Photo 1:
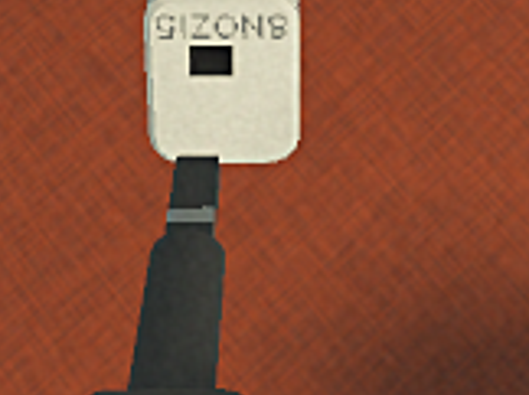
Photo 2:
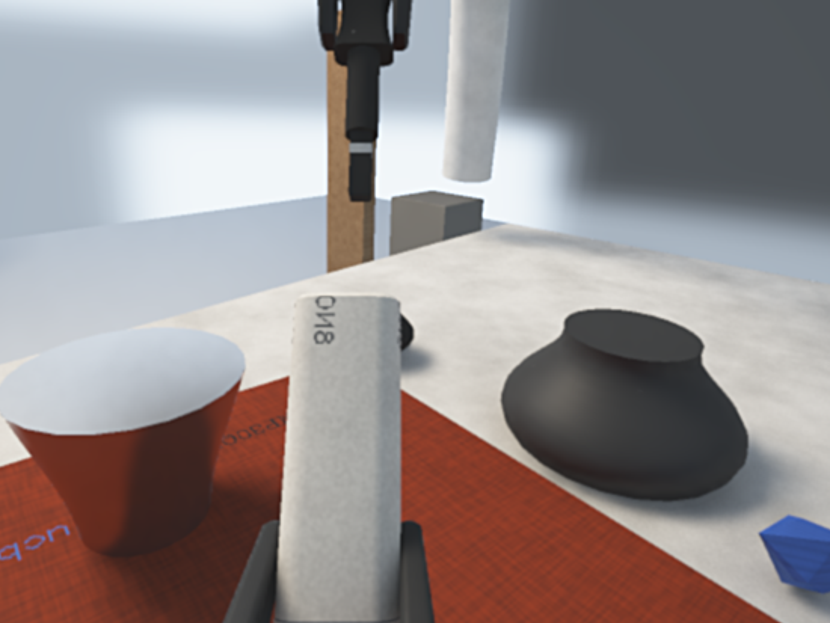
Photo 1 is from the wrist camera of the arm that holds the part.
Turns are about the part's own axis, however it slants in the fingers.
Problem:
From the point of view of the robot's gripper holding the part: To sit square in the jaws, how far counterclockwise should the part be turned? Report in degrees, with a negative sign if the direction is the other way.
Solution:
0
